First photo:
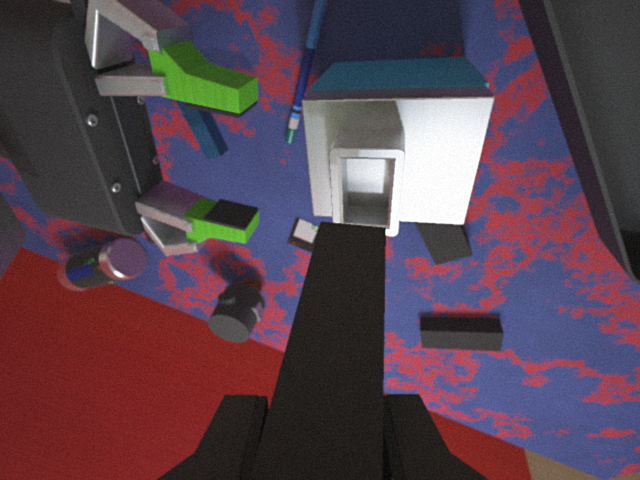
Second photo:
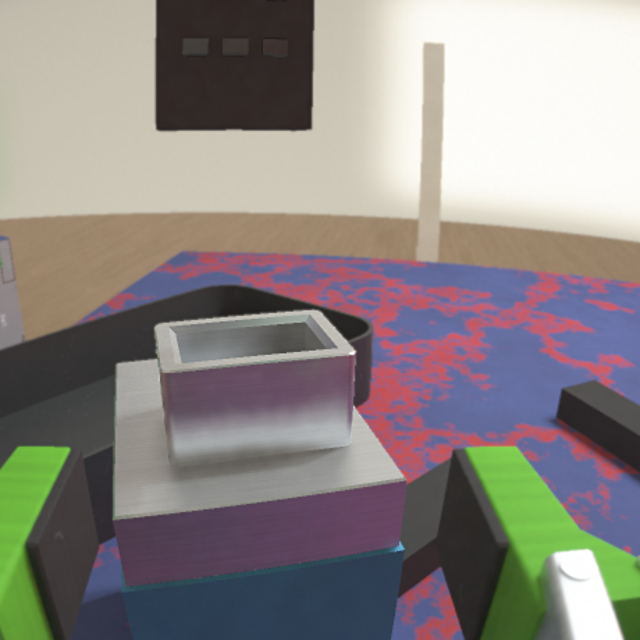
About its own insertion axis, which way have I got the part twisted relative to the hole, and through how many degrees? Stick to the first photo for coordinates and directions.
Clockwise, through 4 degrees.
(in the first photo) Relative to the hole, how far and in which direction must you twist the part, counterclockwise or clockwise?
Twist it 4° counterclockwise.
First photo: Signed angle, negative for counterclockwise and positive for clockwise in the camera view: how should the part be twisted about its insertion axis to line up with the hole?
-4°
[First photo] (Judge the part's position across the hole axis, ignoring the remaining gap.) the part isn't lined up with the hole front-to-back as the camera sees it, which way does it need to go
back, away from the camera
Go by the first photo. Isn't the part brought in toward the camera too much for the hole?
Yes
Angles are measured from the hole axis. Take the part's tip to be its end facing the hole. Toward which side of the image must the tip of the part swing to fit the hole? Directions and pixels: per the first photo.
Right
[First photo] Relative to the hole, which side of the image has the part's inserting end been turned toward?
Left
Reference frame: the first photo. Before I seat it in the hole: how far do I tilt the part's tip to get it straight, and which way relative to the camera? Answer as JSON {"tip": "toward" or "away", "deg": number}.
{"tip": "away", "deg": 2}
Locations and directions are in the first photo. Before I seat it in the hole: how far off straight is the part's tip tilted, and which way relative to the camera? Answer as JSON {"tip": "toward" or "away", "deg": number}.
{"tip": "toward", "deg": 2}
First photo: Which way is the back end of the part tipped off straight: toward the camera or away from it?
The back end is tipped away from the camera.
